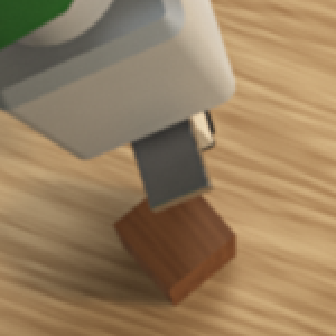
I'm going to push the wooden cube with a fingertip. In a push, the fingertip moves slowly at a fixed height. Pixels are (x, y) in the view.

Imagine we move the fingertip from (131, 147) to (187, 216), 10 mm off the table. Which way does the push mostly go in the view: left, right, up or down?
down

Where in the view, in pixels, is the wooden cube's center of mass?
(177, 241)

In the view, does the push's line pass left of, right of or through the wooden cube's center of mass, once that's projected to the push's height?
Right of it

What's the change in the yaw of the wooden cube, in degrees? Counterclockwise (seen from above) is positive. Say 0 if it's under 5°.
-26
